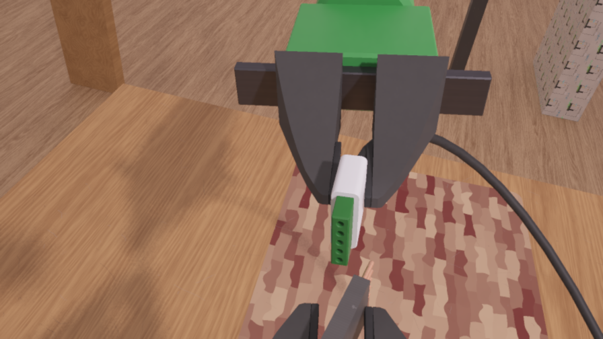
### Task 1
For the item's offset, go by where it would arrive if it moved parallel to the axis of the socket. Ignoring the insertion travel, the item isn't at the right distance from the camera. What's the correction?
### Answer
Bring it closer to the camera.
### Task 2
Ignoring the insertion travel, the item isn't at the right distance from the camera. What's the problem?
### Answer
It's too far from the camera.
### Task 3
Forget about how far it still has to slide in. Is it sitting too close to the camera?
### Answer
No
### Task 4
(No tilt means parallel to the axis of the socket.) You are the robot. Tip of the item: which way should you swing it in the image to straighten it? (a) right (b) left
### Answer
b
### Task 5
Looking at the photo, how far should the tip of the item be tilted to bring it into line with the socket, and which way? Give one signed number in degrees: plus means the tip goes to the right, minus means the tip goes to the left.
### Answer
-14°
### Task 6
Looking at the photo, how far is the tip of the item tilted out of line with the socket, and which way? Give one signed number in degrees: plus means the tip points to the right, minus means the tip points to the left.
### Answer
14°
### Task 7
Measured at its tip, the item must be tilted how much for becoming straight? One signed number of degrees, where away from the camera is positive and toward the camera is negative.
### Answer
+2°
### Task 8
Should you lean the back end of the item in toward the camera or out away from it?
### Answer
toward
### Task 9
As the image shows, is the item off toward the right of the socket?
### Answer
Yes
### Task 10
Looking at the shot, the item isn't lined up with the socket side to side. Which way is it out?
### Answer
Right
